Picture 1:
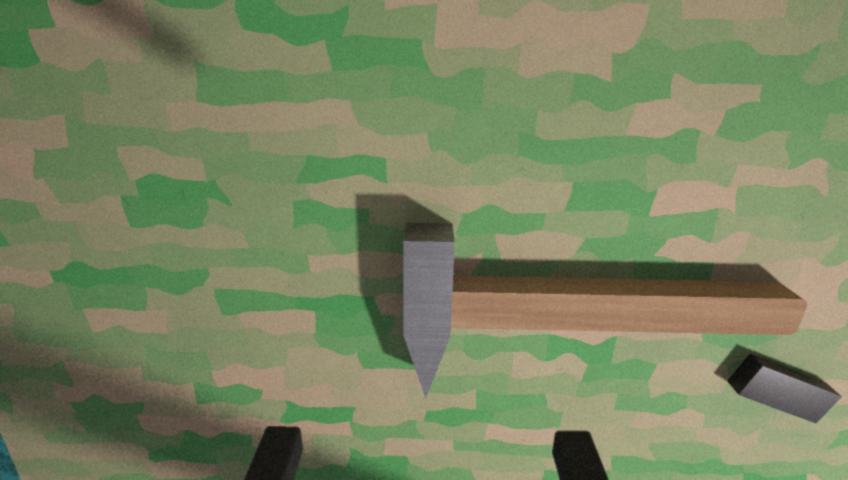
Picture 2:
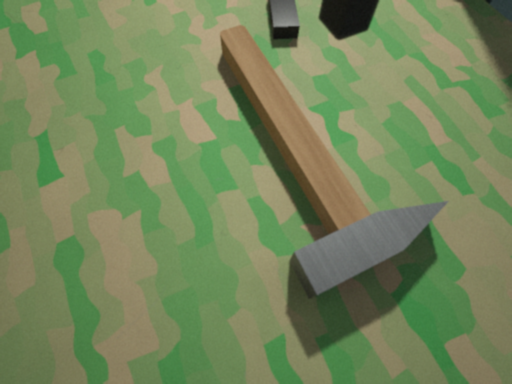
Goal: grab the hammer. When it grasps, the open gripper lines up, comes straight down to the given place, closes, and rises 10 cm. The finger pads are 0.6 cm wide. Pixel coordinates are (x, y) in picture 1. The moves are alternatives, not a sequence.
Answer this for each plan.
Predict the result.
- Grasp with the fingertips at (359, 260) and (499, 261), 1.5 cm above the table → It's held firmly, and lifts cleanly.
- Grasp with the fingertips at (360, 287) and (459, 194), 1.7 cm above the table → A finger catches its edge, and pushes it aside.
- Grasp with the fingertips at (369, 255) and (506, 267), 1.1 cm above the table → It's held firmly, and lifts cleanly.
